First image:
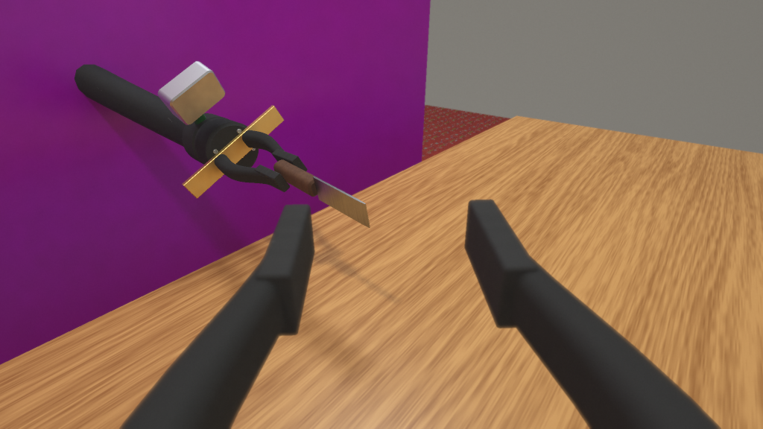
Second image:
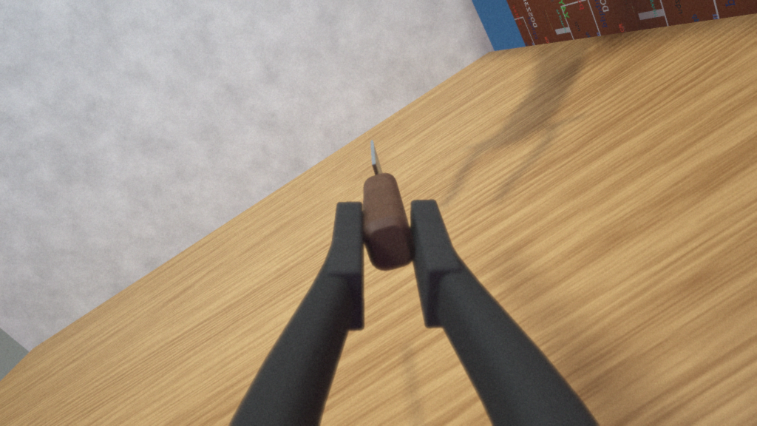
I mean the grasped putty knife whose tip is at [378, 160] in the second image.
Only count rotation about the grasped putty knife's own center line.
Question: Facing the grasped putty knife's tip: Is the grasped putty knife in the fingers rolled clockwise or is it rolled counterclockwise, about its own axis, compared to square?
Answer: clockwise

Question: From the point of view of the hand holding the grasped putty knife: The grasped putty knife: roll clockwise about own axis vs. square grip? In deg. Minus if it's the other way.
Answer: -16

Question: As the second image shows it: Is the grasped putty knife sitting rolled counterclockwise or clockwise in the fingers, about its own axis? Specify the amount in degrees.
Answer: counterclockwise, 16 degrees

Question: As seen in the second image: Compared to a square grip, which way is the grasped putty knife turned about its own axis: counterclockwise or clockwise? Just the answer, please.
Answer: counterclockwise
